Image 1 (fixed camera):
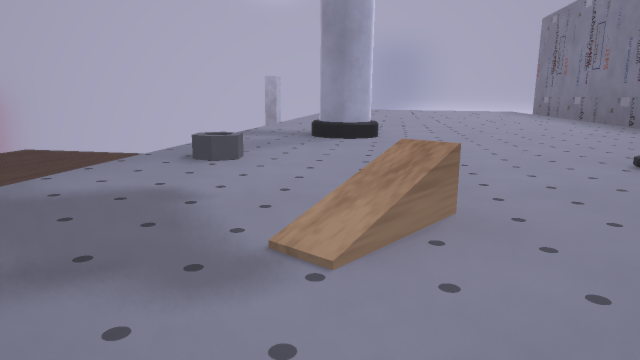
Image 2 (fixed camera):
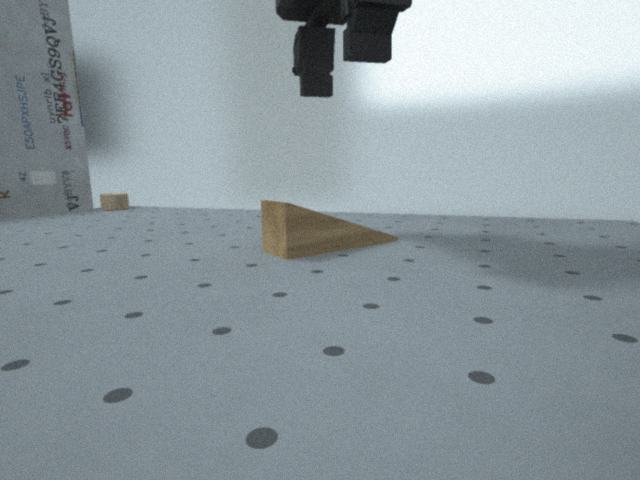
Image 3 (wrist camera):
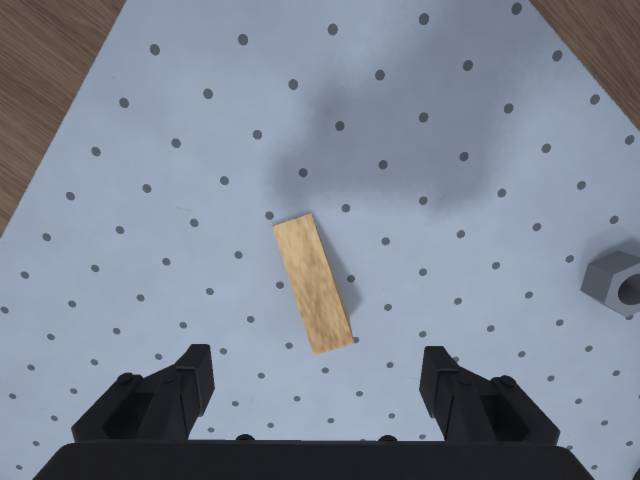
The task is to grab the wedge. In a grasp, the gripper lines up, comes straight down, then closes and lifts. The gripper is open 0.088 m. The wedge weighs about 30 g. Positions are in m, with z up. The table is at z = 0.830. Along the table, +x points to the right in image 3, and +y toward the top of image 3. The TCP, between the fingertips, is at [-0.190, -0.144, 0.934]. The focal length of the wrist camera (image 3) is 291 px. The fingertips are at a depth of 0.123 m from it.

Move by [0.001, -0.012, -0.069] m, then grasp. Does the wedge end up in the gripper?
No

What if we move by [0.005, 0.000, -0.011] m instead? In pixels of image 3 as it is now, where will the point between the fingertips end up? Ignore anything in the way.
[328, 351]

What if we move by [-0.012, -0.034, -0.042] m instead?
[297, 365]
